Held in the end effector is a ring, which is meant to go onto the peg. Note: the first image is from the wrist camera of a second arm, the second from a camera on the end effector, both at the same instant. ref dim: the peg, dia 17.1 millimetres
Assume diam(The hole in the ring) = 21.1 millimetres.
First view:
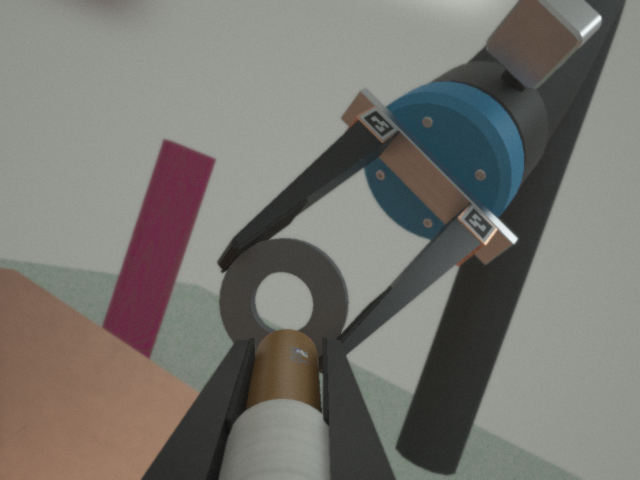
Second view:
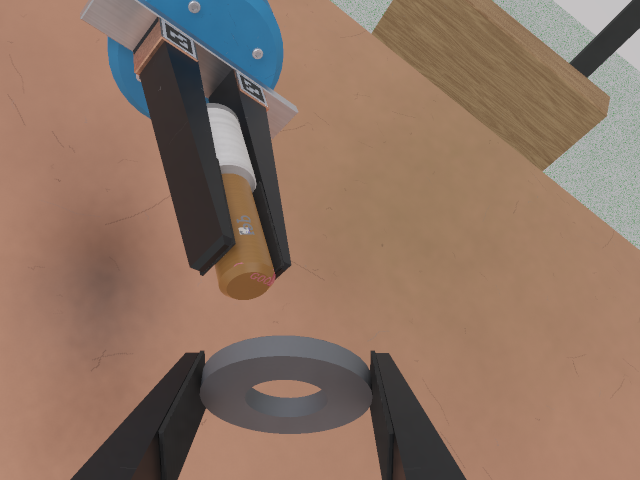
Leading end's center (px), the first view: (281, 304)
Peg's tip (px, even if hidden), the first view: (287, 355)
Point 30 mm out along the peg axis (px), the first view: (289, 315)
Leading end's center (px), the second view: (287, 379)
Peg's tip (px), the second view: (248, 286)
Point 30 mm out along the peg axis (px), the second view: (270, 374)
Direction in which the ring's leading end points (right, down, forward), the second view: [0.00, -0.76, 0.65]
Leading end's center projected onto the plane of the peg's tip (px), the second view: (261, 282)
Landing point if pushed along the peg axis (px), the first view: (277, 344)
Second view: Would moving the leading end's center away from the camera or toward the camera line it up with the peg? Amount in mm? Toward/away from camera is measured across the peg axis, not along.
Away, 0.2 mm
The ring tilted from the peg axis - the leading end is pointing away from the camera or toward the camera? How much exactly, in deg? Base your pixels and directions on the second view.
Away, 1°
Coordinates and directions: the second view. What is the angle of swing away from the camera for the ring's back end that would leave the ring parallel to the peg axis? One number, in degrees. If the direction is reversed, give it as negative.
1
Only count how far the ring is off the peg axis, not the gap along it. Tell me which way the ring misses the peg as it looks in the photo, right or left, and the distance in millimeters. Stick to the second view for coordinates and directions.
Right, 4.0 millimeters
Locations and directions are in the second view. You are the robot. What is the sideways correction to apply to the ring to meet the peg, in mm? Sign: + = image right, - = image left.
-4.0 mm
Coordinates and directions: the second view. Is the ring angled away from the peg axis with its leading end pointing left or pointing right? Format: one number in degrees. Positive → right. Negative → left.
16
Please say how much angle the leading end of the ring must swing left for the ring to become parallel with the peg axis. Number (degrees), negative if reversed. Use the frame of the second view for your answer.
16
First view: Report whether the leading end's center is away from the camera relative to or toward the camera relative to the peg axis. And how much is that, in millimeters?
Toward, 3.0 mm
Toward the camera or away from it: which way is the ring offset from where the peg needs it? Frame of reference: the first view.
Toward
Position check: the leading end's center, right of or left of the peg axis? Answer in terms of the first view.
Left
